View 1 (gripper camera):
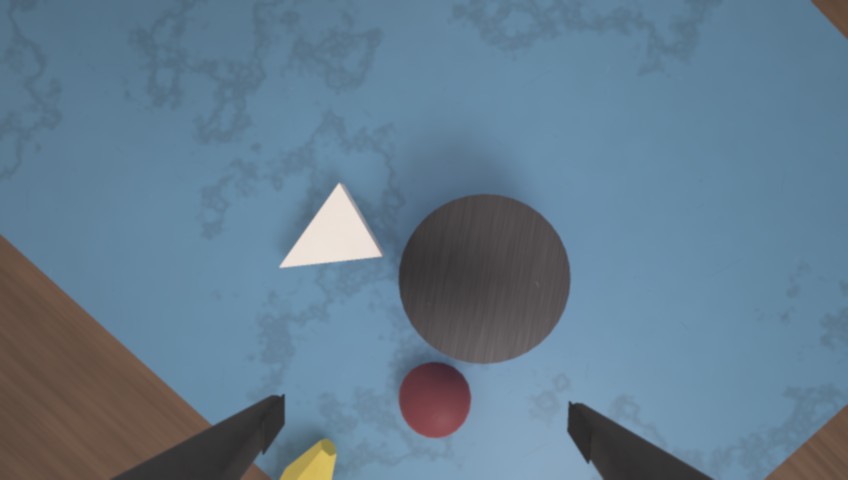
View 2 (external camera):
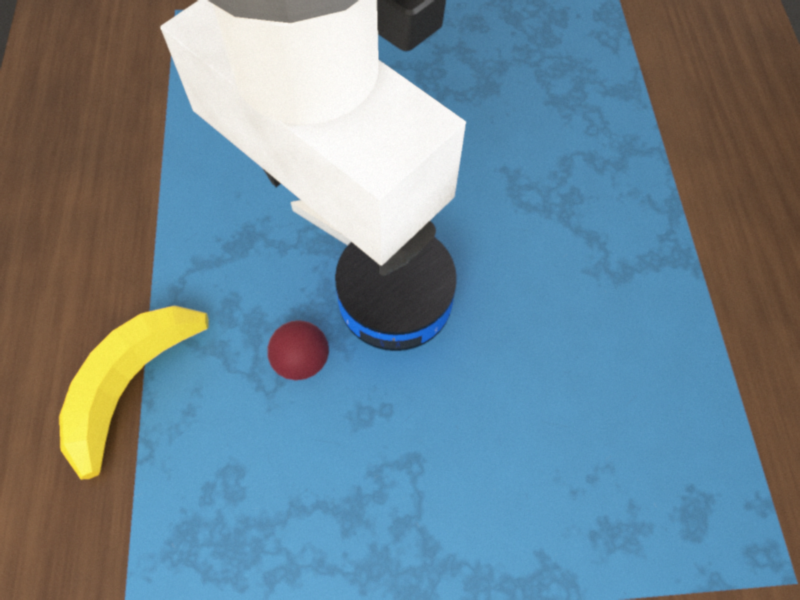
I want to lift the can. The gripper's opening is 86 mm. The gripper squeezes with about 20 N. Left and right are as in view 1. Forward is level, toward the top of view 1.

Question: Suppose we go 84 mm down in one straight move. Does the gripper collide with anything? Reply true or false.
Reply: true
